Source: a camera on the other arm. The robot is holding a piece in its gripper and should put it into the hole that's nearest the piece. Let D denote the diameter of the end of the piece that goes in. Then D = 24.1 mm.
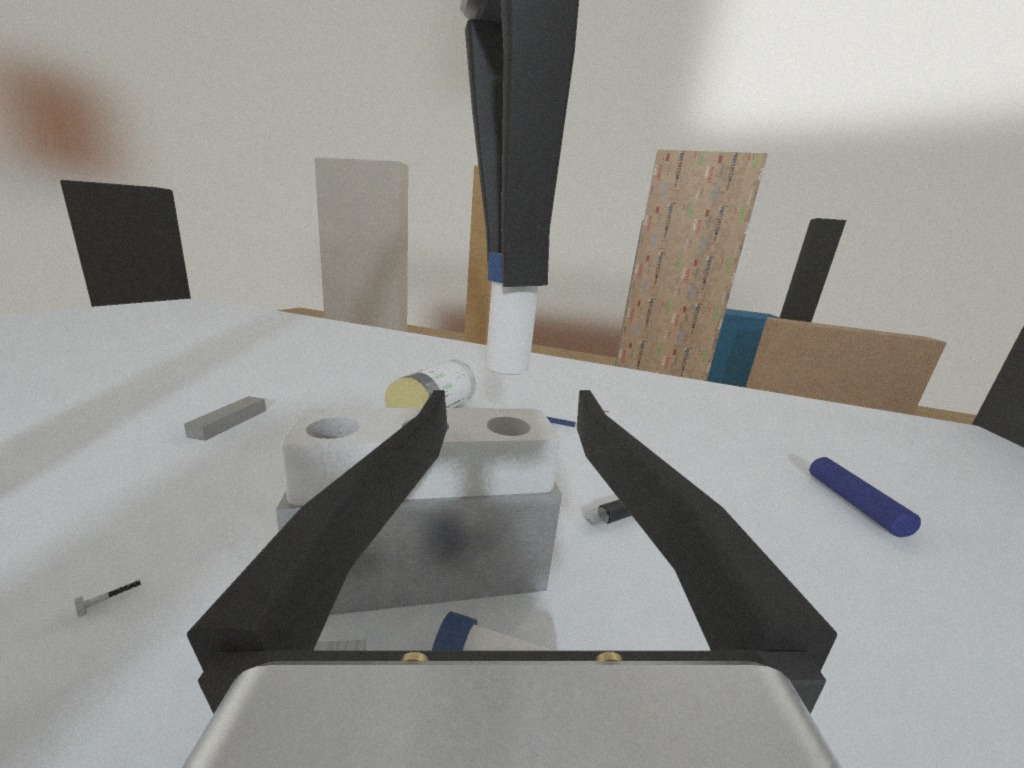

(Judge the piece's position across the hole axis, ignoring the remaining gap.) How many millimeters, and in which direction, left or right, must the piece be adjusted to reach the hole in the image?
4 mm, right
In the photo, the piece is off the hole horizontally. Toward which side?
The left side
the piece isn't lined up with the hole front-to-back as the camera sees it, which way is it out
back, away from the camera
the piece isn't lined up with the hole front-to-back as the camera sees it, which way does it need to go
forward, toward the camera
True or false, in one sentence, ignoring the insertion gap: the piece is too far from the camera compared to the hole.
True, it is too far from the camera.
